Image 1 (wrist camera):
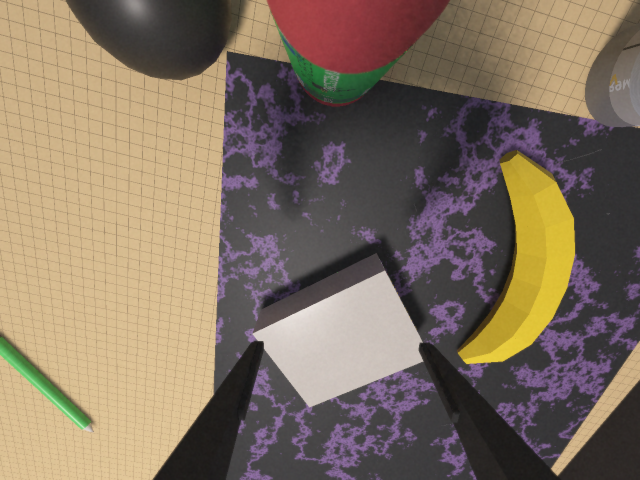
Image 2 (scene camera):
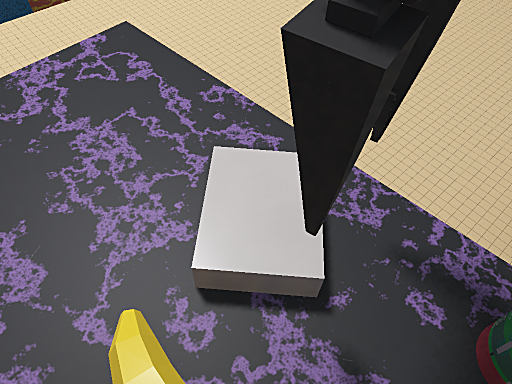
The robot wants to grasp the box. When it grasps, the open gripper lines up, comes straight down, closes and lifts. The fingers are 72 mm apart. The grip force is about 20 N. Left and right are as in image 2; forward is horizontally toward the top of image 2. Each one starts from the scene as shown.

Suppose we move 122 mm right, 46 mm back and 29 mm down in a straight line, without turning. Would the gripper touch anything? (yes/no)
yes

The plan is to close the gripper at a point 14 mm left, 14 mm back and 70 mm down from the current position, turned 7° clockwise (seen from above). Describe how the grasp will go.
It slips out as the fingers close.
